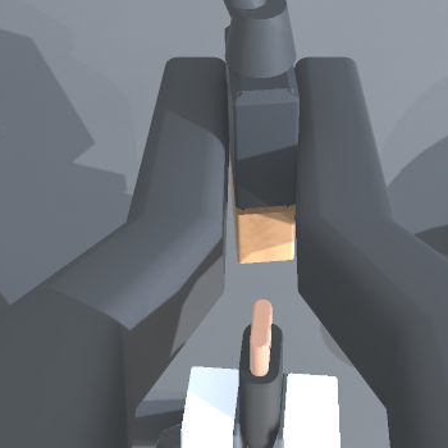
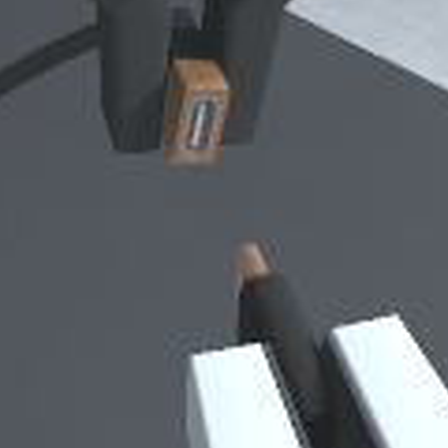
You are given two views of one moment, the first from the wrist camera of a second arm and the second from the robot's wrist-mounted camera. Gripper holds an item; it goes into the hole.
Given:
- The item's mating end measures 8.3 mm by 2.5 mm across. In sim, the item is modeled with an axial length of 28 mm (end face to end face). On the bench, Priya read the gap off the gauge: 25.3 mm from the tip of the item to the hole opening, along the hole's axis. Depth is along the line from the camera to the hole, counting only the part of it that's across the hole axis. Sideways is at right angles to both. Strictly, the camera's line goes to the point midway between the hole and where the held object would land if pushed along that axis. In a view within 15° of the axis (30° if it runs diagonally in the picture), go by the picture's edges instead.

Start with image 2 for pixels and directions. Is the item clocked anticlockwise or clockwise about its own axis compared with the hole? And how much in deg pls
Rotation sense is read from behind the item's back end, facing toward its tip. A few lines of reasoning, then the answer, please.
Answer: Across its tip, its midline runs from [235, 271] to [256, 267]
Matched to the hole, that would run from [235, 269] to [256, 269]
So it's rolled about 10° anticlockwise
So: 10° anticlockwise
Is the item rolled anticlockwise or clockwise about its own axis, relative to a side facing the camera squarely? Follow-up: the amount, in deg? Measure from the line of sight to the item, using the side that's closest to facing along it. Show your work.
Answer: Across its tip, its midline runs from [235, 271] to [256, 267]
Square to the camera, that would run from [236, 273] to [255, 265]
So it's rolled about 19° clockwise
So: 19° clockwise
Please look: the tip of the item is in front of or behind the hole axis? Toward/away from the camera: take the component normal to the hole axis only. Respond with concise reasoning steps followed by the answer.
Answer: Image 2: tip at [246, 269], hole at [200, 128]
Image 1: tip at [261, 322], hole at [261, 220]
Let g be the gap along the axis, d the offset away from image 2's camera, and s the offset to the right in image 2
s ≈ -1.5 mm
In image 2 it looks 17.9 mm out along the axis: 0.61 g + 0.8 d + 0.01 s = 17.9
In image 1 it looks 13.9 mm out along the axis: 0.66 g - 0.69 d + 0.3 s = 13.9
Solving: g = 25.1 mm, d = 3.2 mm
So: behind
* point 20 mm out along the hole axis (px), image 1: [261, 322]
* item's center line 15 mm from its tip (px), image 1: [261, 383]
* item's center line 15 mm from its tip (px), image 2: [281, 354]
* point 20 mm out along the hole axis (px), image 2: [238, 219]
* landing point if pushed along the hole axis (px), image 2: [197, 149]
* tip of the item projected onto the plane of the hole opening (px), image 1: [260, 197]
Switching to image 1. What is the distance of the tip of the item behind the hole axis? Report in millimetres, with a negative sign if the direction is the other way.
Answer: +3.6
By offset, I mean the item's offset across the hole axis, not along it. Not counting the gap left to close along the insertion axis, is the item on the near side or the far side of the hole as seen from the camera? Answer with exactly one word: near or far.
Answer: far
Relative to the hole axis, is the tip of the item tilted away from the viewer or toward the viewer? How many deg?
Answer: 1° away
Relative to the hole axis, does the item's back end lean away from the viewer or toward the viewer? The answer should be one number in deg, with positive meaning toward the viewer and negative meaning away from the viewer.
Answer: +1
